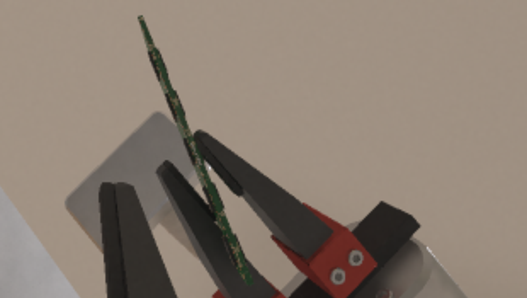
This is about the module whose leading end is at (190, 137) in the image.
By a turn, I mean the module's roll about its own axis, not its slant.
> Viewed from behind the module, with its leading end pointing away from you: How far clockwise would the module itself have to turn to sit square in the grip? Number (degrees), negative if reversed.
23
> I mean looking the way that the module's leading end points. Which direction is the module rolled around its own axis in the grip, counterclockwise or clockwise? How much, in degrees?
Counterclockwise, 23 deg
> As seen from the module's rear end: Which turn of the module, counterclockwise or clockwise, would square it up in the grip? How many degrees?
Clockwise, 23 deg
